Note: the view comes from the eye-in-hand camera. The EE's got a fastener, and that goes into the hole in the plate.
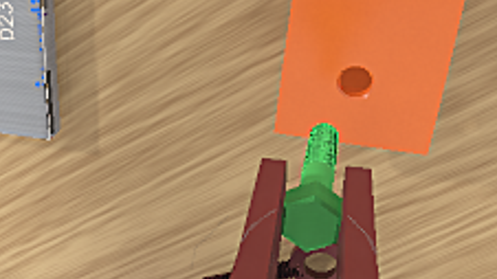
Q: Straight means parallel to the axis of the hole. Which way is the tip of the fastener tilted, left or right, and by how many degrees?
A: Right, 2 degrees
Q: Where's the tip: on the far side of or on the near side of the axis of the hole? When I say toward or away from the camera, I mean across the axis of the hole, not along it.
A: Far side
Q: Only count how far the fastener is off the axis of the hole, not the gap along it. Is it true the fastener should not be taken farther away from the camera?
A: Yes
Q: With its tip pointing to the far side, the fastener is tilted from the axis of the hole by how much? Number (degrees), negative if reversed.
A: 4
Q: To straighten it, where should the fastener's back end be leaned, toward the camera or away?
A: It should be leaned away from the camera.
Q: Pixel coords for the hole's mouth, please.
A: (355, 83)
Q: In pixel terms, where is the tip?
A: (324, 135)
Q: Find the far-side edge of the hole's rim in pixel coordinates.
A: (354, 98)
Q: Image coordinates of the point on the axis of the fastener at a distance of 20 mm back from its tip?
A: (316, 182)
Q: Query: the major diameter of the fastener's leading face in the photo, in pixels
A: 29
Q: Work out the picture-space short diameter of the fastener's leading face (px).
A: 26
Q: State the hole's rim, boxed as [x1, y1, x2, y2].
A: [339, 67, 372, 98]
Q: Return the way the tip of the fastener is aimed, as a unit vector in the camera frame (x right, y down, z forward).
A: [0.01, -0.36, 0.93]
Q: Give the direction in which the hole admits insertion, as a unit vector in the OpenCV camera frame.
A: [-0.01, -0.43, 0.90]
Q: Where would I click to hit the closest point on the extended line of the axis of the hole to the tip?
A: (355, 118)
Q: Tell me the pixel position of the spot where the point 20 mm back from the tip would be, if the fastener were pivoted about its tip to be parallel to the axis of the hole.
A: (319, 190)
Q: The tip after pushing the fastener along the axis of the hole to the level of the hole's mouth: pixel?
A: (327, 99)
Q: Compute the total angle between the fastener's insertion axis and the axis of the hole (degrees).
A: 4
